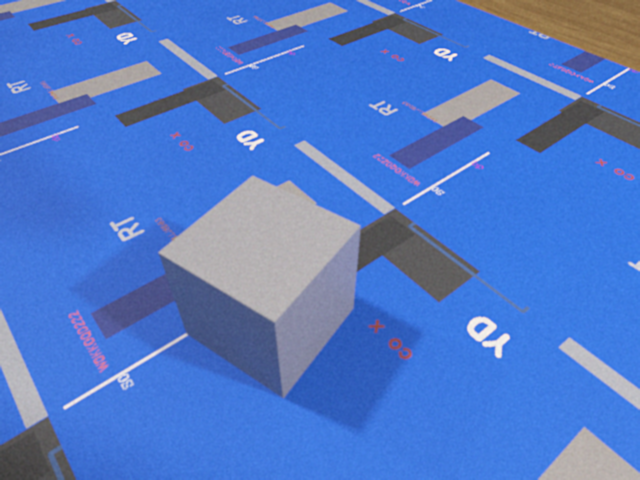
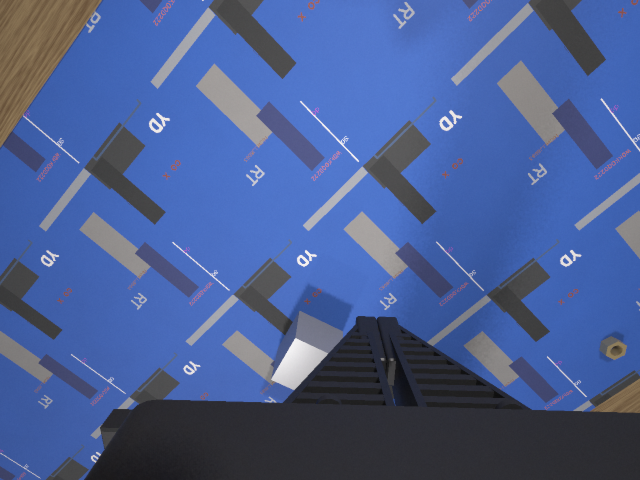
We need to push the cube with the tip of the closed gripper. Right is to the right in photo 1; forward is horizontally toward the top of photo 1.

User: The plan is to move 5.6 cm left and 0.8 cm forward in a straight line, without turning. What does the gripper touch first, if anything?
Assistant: Nothing
